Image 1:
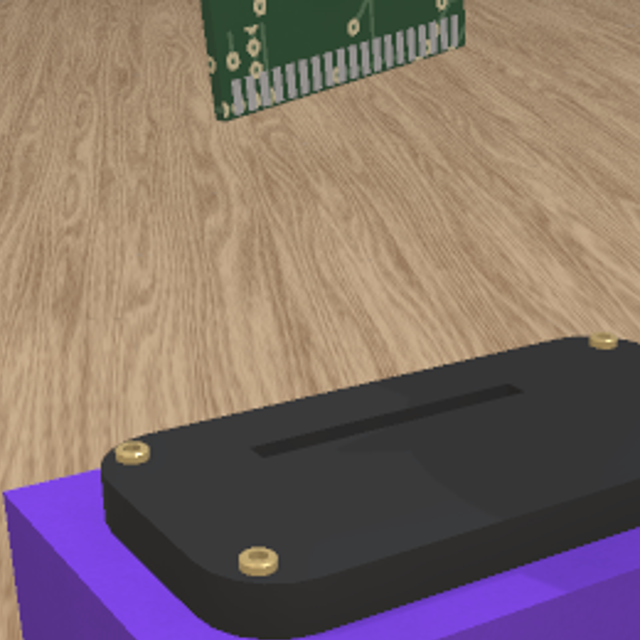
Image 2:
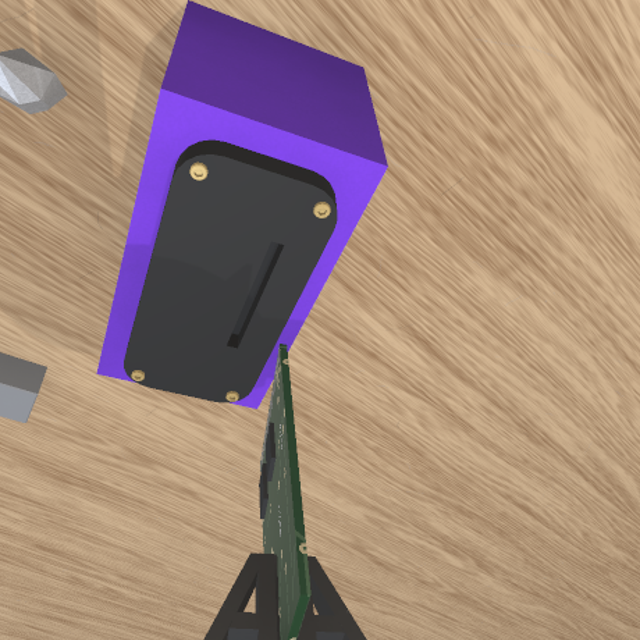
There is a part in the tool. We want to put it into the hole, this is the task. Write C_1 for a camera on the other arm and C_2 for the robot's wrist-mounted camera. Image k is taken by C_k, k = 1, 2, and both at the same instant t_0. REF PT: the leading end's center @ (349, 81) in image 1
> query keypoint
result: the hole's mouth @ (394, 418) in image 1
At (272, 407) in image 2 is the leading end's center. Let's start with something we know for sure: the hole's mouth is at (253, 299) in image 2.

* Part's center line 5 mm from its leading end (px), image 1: (346, 35)
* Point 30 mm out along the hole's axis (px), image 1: (402, 190)
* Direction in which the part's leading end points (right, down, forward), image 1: [0.08, 0.83, 0.55]
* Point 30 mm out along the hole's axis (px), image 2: (250, 377)
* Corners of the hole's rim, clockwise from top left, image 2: (271, 241), (284, 245), (237, 348), (226, 345)
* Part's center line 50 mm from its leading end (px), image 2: (285, 616)
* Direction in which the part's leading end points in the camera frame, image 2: [-0.06, -0.65, 0.76]
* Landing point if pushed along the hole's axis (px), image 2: (273, 290)
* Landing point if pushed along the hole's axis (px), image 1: (344, 415)
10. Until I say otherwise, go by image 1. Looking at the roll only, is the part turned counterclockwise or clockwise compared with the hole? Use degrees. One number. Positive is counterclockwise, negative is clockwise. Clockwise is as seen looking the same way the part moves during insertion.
13
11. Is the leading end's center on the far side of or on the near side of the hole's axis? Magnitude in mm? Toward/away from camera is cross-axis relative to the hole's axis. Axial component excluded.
Far side, 0.6 mm
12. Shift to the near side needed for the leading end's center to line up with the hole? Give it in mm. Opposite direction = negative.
0.6
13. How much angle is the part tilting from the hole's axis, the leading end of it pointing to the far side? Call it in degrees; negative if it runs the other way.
3
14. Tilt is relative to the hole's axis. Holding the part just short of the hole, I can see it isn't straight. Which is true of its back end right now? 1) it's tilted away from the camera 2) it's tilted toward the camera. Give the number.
2
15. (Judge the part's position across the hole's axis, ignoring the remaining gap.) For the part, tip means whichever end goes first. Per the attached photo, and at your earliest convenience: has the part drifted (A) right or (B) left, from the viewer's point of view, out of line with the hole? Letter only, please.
B
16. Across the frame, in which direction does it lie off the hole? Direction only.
left
